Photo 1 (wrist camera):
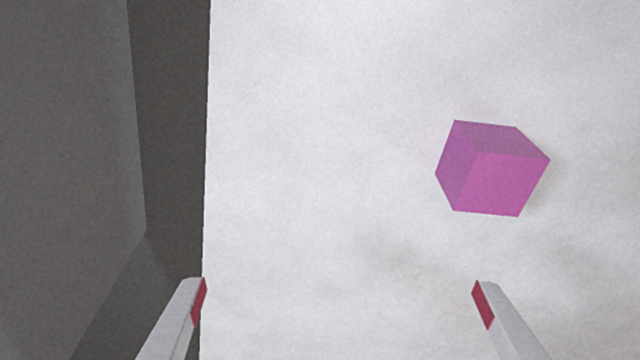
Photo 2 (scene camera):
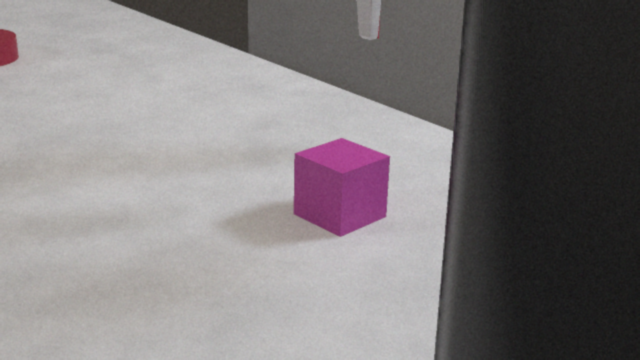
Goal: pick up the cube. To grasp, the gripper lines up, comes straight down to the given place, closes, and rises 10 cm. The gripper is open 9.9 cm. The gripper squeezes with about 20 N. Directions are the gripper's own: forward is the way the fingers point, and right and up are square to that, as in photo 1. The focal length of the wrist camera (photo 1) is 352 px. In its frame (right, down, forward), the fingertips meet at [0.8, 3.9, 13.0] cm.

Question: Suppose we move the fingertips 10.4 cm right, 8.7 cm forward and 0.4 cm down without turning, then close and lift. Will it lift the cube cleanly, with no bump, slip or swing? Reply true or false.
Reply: true

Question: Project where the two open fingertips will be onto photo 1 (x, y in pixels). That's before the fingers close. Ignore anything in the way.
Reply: [426, 170] and [593, 172]

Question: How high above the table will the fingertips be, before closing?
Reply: 0.4 cm
